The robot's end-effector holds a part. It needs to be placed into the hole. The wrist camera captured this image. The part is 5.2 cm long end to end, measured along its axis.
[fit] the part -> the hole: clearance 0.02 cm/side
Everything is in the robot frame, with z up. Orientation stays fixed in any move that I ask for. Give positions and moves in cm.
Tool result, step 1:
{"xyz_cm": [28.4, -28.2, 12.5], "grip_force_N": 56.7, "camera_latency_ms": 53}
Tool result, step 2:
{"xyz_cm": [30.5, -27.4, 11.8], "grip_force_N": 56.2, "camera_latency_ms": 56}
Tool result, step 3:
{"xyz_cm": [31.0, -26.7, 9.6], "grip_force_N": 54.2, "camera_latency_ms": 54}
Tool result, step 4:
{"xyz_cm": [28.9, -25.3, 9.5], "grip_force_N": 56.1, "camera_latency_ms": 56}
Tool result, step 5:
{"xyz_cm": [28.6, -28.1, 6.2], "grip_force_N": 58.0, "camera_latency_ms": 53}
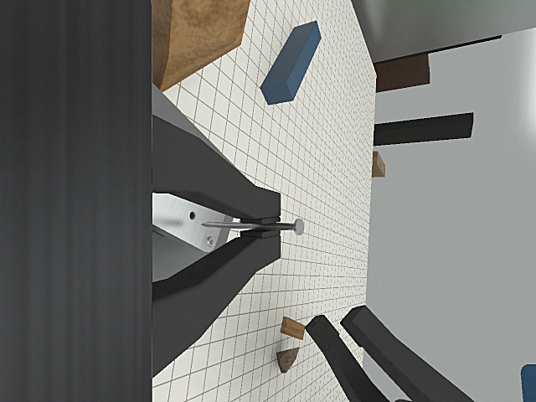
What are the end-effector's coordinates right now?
[28.6, -28.1, 6.2]

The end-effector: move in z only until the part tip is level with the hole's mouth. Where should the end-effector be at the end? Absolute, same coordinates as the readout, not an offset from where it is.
[28.6, -28.1, 5.7]

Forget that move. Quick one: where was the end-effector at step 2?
[30.5, -27.4, 11.8]
